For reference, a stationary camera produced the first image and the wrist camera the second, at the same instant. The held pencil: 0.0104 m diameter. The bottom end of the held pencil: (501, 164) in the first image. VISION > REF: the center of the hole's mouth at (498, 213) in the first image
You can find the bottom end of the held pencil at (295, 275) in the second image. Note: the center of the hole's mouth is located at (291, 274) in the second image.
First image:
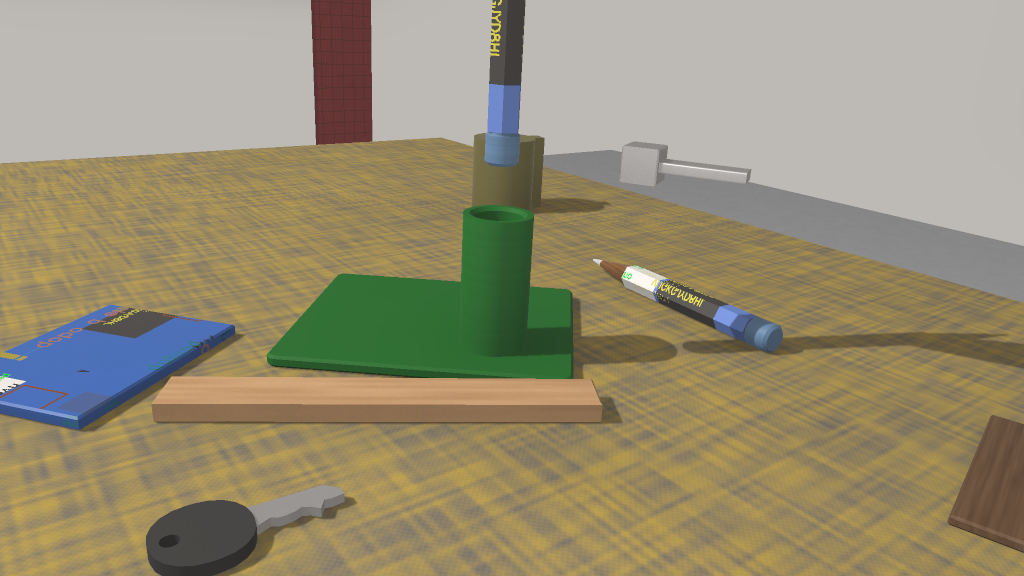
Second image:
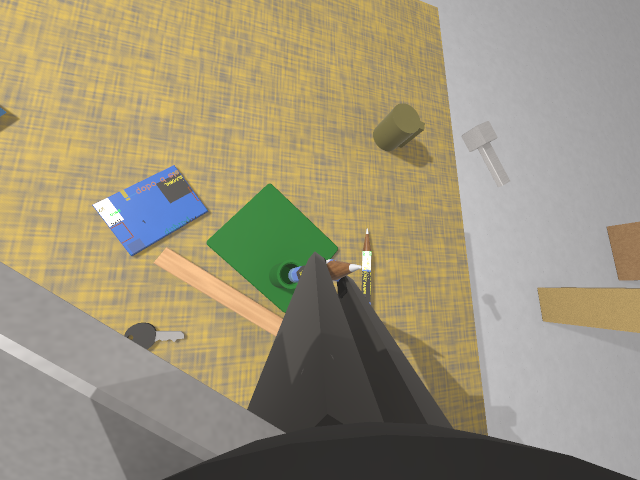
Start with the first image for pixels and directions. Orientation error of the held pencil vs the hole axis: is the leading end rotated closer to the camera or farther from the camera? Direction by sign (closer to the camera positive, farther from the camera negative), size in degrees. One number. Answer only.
0
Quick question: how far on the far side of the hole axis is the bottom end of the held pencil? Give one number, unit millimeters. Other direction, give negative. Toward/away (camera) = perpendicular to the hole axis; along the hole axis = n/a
-2
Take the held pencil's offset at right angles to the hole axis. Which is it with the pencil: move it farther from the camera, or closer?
Move it farther from the camera, 2 mm.
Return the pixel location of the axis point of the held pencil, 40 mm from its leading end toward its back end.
(508, 24)
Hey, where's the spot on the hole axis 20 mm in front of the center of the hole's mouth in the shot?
(501, 149)
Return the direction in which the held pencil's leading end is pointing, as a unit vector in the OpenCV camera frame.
[-0.05, 0.94, 0.33]
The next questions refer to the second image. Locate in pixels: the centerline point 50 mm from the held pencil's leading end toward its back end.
(317, 272)
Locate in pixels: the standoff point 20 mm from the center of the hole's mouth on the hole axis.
(297, 273)
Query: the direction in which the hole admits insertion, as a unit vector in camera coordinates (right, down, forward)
[-0.32, 0.19, 0.93]
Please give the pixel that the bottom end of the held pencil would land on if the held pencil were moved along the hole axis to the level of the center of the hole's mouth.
(290, 275)
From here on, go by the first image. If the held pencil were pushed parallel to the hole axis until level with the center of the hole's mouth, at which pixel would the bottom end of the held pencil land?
(499, 214)
